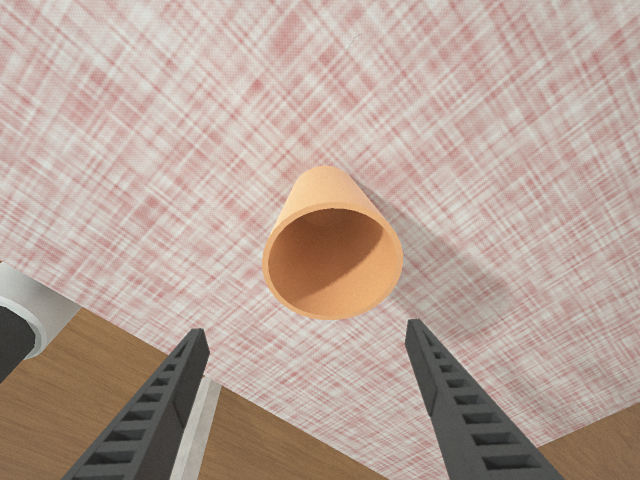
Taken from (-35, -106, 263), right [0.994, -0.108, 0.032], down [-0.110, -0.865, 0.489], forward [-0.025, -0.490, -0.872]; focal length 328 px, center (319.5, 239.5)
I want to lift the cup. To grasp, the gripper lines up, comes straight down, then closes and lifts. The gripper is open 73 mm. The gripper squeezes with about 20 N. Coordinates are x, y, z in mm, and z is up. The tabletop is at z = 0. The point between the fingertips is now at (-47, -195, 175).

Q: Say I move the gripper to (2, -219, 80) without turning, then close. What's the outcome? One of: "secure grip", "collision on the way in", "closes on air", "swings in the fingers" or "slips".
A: secure grip

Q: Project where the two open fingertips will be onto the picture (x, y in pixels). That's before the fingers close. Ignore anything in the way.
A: (329, 247) and (441, 243)
